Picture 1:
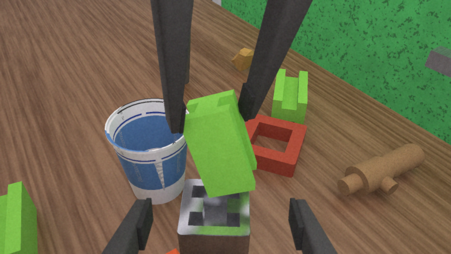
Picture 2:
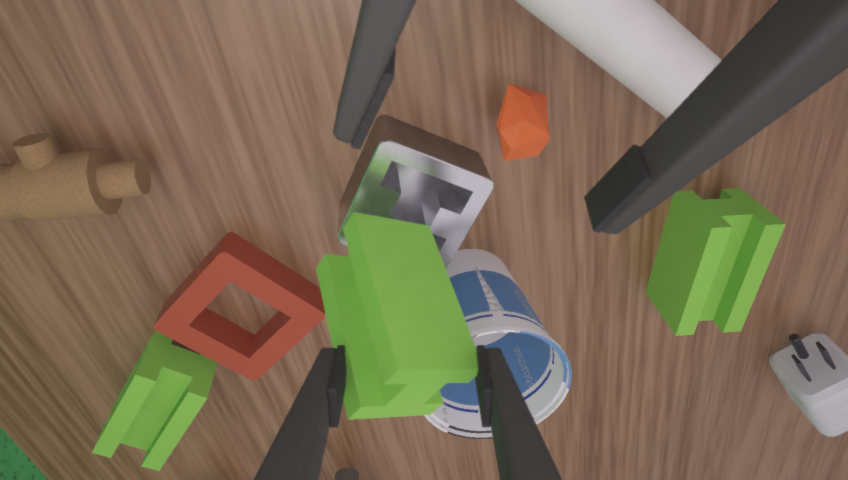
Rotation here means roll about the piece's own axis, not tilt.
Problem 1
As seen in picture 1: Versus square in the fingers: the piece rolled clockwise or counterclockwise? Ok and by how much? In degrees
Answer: 32° clockwise
